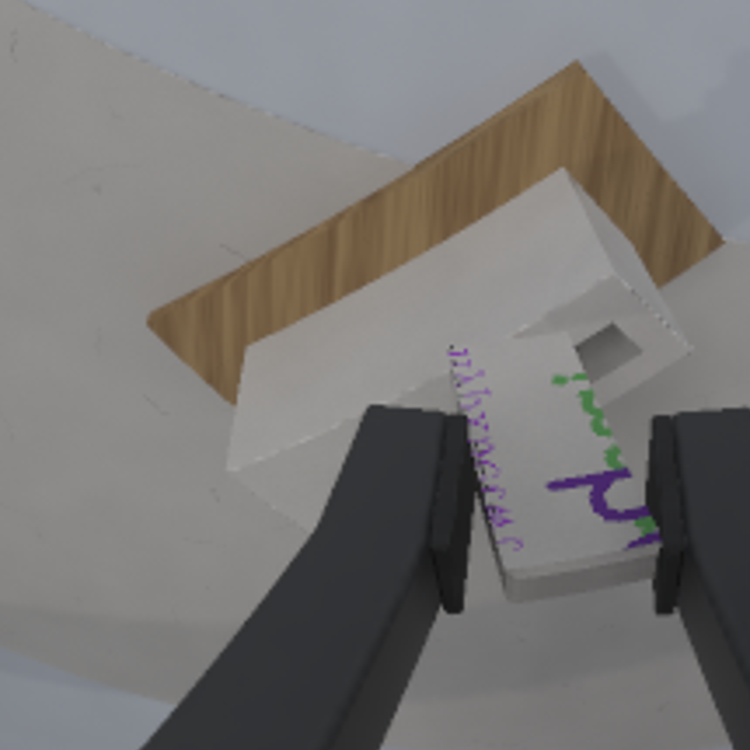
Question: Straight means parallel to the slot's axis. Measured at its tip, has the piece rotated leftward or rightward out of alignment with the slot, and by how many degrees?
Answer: Leftward, 1.7°
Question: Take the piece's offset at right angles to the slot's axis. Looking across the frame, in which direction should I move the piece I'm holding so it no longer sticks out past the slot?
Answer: To the right.
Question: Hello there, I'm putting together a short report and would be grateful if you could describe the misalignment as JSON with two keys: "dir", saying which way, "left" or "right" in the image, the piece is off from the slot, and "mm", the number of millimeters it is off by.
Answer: {"dir": "left", "mm": 9.7}
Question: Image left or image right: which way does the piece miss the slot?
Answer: Image left
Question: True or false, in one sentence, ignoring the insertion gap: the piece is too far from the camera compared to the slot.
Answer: False, it is not too far from the camera.
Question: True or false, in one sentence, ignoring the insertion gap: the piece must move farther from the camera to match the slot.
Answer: True, it must move farther from the camera.
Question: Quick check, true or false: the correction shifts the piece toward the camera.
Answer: False
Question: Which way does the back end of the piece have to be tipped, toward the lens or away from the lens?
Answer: Toward the lens
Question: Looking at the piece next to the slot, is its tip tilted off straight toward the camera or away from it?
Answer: Its tip is tilted off toward the camera.
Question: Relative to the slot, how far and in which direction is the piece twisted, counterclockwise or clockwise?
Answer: It's twisted 33.3° clockwise.
